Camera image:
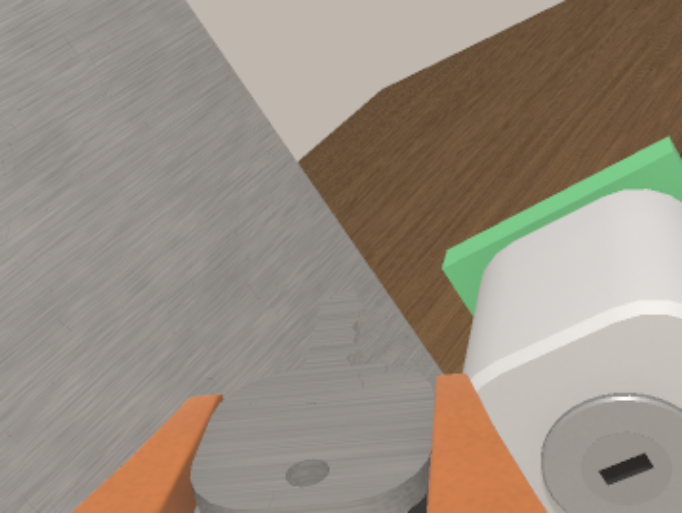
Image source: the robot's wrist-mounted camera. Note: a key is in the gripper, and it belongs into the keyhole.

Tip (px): (349,297)
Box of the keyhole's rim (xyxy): [598, 452, 654, 485]
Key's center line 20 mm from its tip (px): (331,381)
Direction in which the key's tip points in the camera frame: [0.03, -0.41, 0.91]
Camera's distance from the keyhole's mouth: 13.6 cm
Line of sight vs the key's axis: 27°
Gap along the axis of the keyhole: 4.1 mm
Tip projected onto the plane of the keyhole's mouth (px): (355,283)
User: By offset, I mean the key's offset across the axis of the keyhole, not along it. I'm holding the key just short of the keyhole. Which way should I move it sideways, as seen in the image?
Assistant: Right.
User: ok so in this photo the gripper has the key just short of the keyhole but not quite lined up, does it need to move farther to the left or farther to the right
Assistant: farther to the right
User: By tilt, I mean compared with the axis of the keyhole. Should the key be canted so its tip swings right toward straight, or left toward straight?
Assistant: Right
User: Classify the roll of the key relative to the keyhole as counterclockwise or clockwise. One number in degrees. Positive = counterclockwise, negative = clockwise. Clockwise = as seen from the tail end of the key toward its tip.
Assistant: -25
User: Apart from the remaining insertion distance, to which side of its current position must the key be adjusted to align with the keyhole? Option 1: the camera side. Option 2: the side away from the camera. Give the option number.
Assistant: 2
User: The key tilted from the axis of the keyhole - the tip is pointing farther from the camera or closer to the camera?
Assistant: Farther
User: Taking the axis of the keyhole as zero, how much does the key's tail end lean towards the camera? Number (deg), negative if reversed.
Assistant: 2
